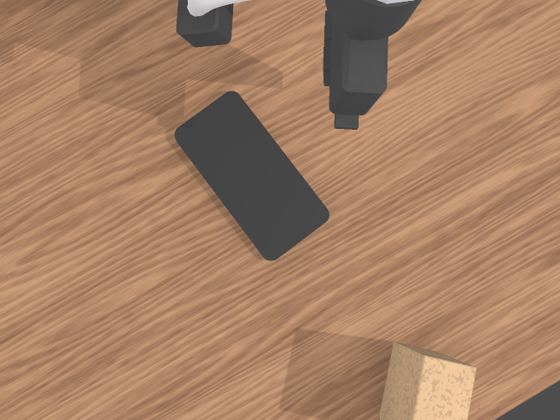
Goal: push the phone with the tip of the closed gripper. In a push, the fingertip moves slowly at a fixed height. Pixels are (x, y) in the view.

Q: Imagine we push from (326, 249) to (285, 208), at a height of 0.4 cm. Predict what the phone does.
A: It slides along with almost no turn.
